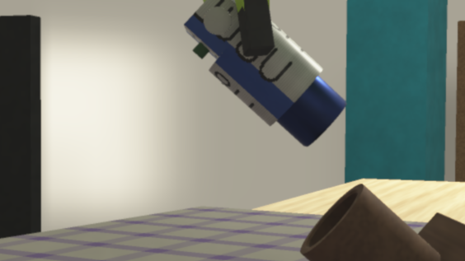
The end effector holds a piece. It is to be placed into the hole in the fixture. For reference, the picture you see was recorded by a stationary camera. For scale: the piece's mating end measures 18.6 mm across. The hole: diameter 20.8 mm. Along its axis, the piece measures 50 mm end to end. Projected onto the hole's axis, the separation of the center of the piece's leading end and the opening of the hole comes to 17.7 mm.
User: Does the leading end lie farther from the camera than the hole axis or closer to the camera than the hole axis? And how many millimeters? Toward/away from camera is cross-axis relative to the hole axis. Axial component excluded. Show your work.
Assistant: Leading end at (326, 125), hole at (331, 218)
Gap along the axis ≈ 17.7 mm
Pushed straight in, it lands at (369, 164)
Its miss has a component of 8.4 px farther from the camera
Scale that way ≈ 0.62 px/mm
Offset = 8.4 / 0.62 = 13.5 mm
So: Farther, 13.5 mm

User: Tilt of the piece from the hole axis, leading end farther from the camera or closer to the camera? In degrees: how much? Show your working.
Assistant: If it were straight, the piece would be seen about 84° from end-on
It's seen about 84° from end-on
Its back end leans 84 - 84 = 0°
So: 0°

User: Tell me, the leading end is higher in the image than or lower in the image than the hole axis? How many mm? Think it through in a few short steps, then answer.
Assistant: Leading end at (326, 125), hole at (331, 218)
Gap along the axis ≈ 17.7 mm
Pushed straight in, it lands at (369, 164)
Its miss has a component of 65.0 px up in the image
Scale that way ≈ 3.39 px/mm
Offset = 65.0 / 3.39 = 19.2 mm
So: Higher, 19.2 mm

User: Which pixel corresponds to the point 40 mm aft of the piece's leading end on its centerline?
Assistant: (227, 33)

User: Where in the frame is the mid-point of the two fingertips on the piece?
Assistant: (246, 67)

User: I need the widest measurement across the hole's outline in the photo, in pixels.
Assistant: 72 px

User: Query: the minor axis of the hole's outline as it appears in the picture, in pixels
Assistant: 14 px

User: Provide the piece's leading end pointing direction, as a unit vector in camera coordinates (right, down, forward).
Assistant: [0.73, 0.67, 0.12]

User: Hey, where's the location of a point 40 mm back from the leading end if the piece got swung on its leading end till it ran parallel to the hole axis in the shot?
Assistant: (227, 33)

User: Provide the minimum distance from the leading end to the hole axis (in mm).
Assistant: 23.5 mm
